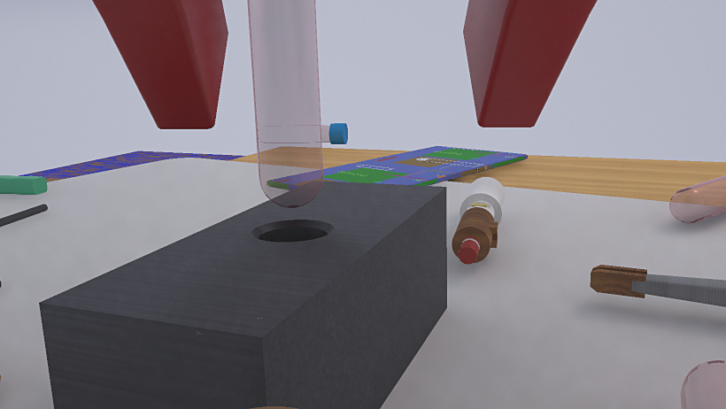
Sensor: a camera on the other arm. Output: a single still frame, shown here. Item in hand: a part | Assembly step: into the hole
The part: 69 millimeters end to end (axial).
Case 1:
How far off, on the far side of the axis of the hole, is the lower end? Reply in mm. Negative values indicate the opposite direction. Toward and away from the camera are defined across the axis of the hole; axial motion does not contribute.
+5

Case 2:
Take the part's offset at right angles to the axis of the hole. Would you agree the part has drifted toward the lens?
No
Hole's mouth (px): (292, 230)
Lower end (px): (292, 206)
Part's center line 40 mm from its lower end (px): (281, 2)
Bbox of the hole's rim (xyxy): [257, 221, 327, 240]
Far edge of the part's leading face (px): (292, 205)
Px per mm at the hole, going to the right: 5.1
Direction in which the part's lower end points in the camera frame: [0.04, 0.98, 0.20]
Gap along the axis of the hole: 4 mm
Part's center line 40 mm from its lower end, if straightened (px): (281, 2)
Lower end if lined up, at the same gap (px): (291, 212)
